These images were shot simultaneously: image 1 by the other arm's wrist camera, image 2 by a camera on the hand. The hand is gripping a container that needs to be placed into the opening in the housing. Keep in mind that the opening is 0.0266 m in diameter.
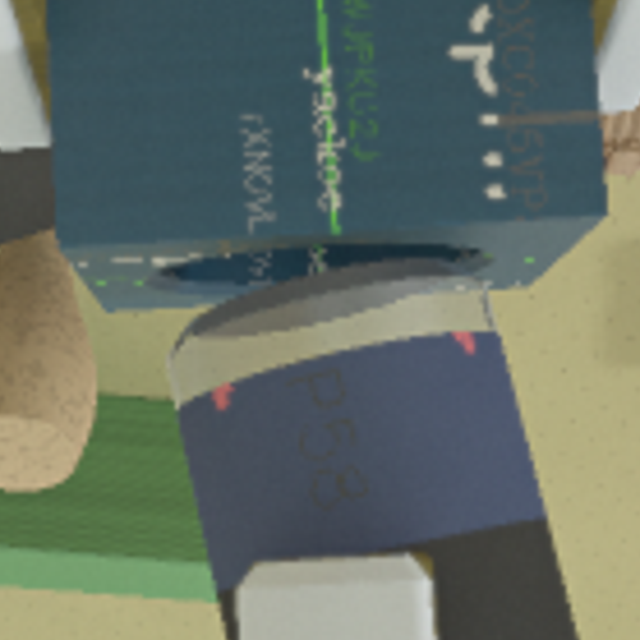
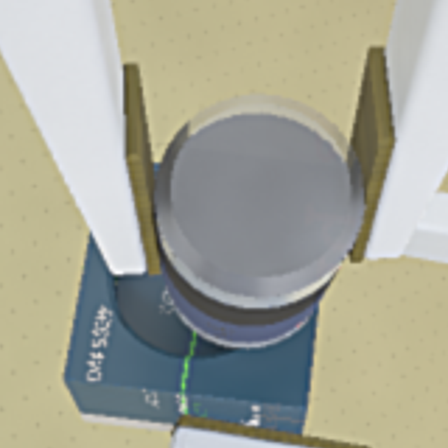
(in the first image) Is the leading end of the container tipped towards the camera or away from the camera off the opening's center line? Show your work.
If it were straight, the container would be seen about 83° from end-on
It's seen about 80° from end-on
Its rear end leans 83 - 80 = 3° towards the camera, so its leading end points away from the camera
Final answer: Away
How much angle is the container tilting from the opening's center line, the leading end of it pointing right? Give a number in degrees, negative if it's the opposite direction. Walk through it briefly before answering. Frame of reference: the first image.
Leading end at [319, 300]
10 mm back along its center line: [349, 426]
If it were straight, that would be at [327, 429]
The difference has a component of 22.1 px right
At about 13.15 px/mm, that's 22.1 / 13.15 = 1.7 mm
Its rear end leans asin(1.7 / 10) = 10° that way, so its leading end points left
Final answer: -10
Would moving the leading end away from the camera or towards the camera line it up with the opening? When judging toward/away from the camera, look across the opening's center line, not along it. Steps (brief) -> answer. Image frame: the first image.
The first image: leading end at [319, 300], opening at [318, 272]
The second image: leading end at [244, 269], opening at [195, 274]
Let g be the gap along the axis, d the offset away from the first image's camera, and s the offset to the right in the first image
s ≈ -0.1 mm
In the first image it looks 2.1 mm out along the axis: 0.99 g + 0.14 d = 2.1
In the second image it looks 7.5 mm across the axis (right is positive): -0.98 d - 0.18 s = 7.5
Solving: g = 3.2 mm, d = -7.6 mm
Final answer: Away
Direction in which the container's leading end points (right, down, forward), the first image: [-0.22, -0.96, 0.19]
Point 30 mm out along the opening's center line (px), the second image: [187, 185]
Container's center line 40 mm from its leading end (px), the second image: [260, 191]
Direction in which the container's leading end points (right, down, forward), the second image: [0.02, 0.15, 0.99]
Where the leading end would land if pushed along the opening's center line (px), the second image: [243, 277]
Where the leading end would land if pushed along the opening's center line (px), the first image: [316, 258]
